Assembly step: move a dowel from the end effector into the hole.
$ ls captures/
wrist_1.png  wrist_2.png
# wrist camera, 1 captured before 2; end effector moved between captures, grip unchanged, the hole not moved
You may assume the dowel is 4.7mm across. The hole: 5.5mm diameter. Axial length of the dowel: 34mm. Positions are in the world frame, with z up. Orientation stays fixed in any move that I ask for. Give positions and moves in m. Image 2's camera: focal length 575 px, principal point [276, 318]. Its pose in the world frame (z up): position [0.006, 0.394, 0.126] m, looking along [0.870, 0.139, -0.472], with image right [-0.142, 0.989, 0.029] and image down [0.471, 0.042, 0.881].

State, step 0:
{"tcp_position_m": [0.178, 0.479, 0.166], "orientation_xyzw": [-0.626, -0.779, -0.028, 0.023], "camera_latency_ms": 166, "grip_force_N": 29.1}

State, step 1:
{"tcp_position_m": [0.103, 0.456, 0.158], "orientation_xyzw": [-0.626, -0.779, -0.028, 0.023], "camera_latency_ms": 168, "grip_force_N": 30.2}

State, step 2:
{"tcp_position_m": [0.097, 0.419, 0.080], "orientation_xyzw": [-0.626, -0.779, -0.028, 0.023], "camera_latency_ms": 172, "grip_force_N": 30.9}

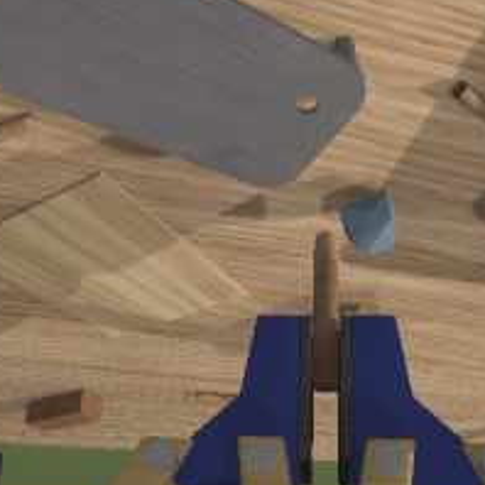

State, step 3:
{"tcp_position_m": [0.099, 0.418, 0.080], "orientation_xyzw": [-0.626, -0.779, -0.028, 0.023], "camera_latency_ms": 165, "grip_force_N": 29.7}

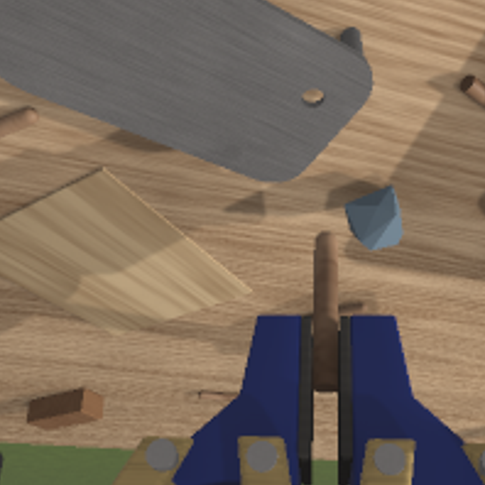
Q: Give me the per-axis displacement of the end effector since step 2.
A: [0.002, -0.001, 0.000]
